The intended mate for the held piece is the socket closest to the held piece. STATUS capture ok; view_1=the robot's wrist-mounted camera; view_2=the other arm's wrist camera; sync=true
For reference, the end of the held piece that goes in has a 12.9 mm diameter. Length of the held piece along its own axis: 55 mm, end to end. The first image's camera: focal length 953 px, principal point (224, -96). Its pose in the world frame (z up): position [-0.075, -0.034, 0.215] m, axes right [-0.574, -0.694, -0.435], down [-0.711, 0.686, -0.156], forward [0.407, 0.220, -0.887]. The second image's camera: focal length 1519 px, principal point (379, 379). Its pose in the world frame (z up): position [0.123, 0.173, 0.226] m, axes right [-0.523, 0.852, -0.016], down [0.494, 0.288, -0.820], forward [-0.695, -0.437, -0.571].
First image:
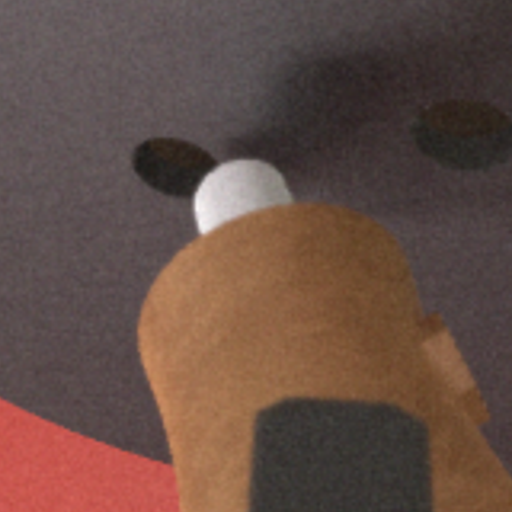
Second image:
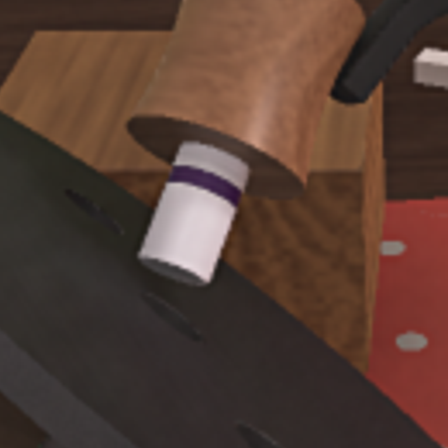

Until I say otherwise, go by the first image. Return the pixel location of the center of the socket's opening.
(176, 169)
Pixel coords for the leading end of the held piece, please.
(240, 195)
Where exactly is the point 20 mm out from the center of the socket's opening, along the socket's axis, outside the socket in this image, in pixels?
(137, 293)
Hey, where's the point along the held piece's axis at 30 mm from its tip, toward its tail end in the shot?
(297, 375)
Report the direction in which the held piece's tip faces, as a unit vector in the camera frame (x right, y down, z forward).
[-0.20, -0.38, 0.90]
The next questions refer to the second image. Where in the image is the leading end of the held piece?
(173, 271)
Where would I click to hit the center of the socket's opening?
(171, 316)
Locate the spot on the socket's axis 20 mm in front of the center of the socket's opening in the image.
(245, 224)
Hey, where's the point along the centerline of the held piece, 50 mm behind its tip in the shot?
(268, 17)
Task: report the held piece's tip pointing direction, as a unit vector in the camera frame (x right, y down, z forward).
[-0.32, 0.93, -0.18]
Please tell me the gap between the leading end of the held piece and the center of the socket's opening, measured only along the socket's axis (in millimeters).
4.6 mm
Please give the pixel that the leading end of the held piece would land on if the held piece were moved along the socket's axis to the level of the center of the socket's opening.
(157, 291)
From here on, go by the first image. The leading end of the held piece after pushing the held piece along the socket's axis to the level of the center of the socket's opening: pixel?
(246, 169)
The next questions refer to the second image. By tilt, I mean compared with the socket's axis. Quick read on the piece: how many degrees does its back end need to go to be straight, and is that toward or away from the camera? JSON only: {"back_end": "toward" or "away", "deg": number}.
{"back_end": "toward", "deg": 21}
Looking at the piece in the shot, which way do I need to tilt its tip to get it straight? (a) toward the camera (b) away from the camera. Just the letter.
b
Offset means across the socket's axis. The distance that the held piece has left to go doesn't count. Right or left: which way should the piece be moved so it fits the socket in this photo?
right
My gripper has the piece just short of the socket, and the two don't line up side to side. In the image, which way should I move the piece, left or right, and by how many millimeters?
Right, 4.6 mm
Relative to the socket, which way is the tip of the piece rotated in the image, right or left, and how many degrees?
Right, 17 degrees
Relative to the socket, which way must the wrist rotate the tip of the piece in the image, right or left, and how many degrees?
Left, 17 degrees
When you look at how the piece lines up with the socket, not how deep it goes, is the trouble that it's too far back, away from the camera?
Yes
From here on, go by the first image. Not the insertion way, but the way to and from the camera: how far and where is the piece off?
4.7 mm too close to the camera
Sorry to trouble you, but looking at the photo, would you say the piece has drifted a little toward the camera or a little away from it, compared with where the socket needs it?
toward
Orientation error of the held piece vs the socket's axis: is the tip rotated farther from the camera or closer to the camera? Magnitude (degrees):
Farther, 19°
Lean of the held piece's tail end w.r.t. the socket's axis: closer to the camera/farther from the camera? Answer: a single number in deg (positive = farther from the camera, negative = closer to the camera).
-19
